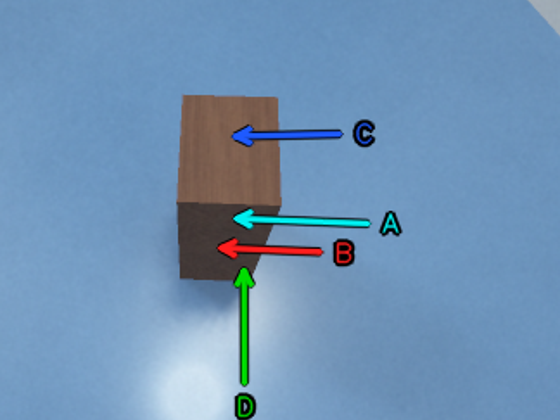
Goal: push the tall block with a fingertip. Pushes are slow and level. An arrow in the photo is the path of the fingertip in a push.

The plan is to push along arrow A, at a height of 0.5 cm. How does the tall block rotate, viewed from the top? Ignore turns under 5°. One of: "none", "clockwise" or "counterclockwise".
counterclockwise
